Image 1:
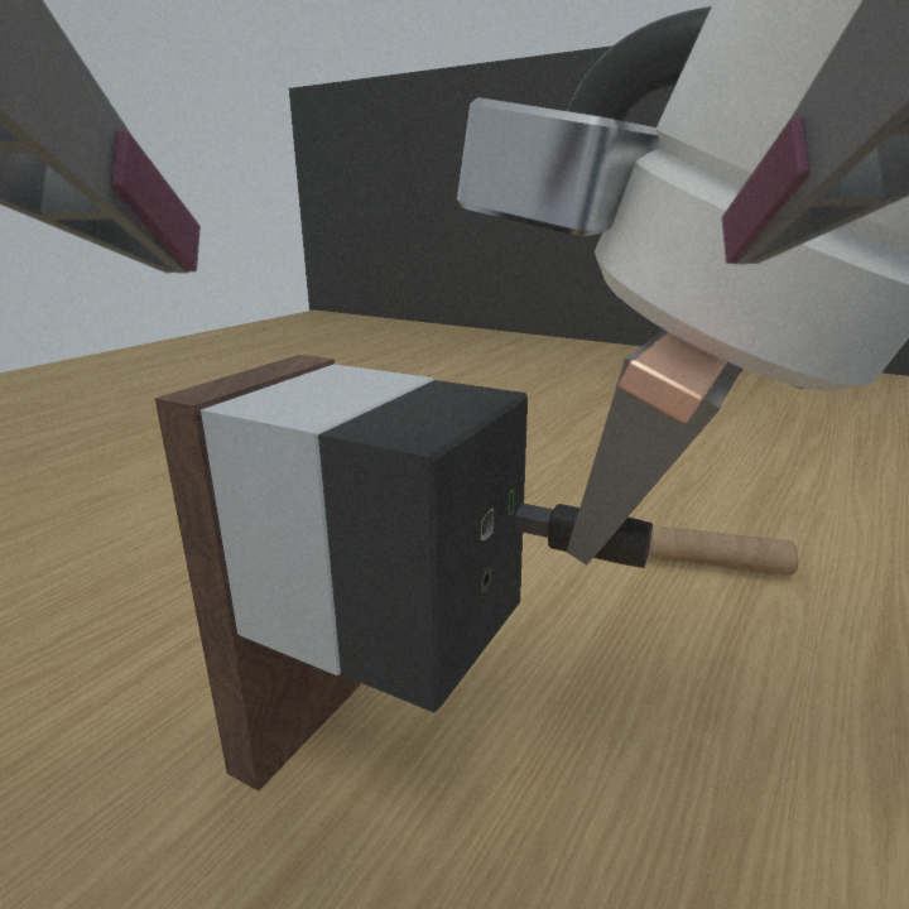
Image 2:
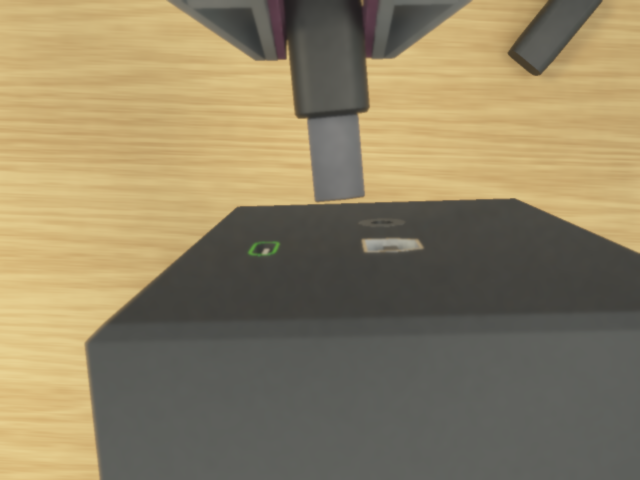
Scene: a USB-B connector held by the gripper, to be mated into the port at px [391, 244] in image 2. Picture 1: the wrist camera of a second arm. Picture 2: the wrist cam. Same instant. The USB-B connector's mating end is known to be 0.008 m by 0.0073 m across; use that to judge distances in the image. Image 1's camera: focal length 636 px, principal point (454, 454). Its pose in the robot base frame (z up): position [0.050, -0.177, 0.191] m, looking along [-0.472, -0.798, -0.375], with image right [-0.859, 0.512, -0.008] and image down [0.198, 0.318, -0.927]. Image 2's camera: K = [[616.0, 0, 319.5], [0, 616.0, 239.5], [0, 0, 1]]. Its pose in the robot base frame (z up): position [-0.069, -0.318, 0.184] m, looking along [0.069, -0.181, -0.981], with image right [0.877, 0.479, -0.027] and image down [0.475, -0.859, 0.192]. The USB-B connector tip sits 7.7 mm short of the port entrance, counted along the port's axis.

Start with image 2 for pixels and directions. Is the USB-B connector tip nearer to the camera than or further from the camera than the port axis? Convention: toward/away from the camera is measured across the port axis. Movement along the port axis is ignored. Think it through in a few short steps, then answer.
Image 2: leading end at (339, 197), port at (391, 244)
Image 1: leading end at (518, 518), port at (487, 525)
Let g be the gap along the axis, d the offset away from image 2's camera, and s the offset to the right in image 2
s ≈ -7.7 mm
In image 2 it looks 7.2 mm out along the axis: 0.98 g + 0.2 d + 0.01 s = 7.2
In image 1 it looks -4.9 mm across the axis (down is positive): 0.88 d + 0.48 s = -4.9
Solving: g = 7.7 mm, d = -1.4 mm
So: nearer

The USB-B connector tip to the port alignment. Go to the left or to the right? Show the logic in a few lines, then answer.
Leading end at (339, 197), port at (391, 244)
Gap along the axis ≈ 7.7 mm
Pushed straight in, it lands at (341, 247)
Its miss has a component of 50.6 px to the left
Scale that way ≈ 6.58 px/mm
Offset = 50.6 / 6.58 = 7.7 mm
So: right

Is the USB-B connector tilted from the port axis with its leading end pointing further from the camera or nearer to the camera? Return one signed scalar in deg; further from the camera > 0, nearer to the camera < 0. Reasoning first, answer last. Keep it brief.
Leading end at (339, 197)
20 mm back along its center line: (327, 59)
If it were straight, that would be at (336, 58)
The difference has a component of 0.0 px further from the camera
At about 0.75 px/mm, that's 0.0 / 0.75 = 0.0 mm
Its rear end leans asin(0.0 / 20) = 0° that way
So: 0
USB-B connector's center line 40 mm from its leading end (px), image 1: (641, 543)
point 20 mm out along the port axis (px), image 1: (544, 540)
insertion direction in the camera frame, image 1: [-0.88, -0.17, 0.45]
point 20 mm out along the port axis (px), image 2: (390, 111)
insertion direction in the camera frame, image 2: [0.03, 0.98, 0.19]
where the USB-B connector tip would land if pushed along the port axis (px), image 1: (497, 513)

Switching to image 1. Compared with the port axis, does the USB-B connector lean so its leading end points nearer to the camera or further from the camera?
nearer
